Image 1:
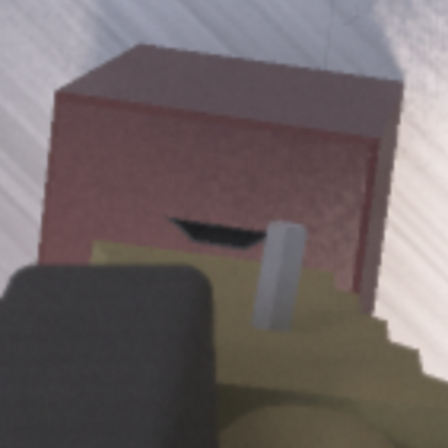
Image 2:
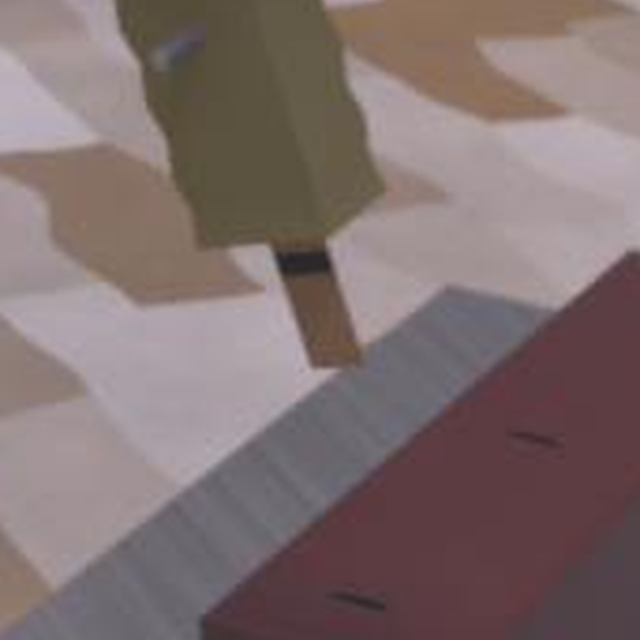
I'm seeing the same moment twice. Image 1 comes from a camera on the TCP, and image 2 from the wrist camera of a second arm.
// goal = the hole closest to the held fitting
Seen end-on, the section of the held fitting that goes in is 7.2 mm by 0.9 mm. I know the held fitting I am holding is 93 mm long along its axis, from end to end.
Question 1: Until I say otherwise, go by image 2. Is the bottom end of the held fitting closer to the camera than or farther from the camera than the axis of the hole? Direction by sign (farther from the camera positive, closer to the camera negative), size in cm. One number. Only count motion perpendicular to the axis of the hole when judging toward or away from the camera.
-0.19
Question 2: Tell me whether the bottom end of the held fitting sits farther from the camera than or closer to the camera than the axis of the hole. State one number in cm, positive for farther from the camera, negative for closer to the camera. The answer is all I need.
-0.19
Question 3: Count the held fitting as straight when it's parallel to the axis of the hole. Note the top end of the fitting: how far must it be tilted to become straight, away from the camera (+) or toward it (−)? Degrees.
-4°
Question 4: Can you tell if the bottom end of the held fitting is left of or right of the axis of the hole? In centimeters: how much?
left, 0.20 cm
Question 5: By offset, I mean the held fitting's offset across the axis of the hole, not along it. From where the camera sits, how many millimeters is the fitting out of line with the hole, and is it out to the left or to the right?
2.0 mm, to the left
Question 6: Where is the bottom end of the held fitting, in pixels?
[341, 366]
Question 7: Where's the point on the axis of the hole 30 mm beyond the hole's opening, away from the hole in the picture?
[359, 349]
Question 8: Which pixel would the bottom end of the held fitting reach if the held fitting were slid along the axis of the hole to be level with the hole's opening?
[339, 606]
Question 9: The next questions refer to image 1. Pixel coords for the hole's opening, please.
[220, 235]
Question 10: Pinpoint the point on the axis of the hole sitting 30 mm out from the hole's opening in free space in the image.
[156, 324]
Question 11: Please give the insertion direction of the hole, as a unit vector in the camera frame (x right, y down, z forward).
[0.07, -0.14, 0.99]
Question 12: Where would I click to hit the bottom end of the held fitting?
[172, 290]
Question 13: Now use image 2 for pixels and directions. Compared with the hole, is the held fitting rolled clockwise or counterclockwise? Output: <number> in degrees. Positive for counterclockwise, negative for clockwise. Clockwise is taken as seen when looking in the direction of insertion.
-3
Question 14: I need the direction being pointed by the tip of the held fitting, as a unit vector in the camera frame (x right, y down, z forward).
[0.27, 0.80, 0.54]
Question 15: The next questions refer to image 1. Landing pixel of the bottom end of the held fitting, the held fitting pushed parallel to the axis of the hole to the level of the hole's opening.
[232, 210]
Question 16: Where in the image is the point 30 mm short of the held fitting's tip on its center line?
[234, 391]
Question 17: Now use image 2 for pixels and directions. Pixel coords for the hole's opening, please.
[356, 598]
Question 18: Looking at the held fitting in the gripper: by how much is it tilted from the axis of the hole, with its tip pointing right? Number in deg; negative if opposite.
18
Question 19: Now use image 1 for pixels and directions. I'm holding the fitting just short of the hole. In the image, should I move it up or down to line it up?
down
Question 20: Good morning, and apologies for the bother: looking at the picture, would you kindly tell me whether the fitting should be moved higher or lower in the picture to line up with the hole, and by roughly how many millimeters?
Lower, by 2.5 mm
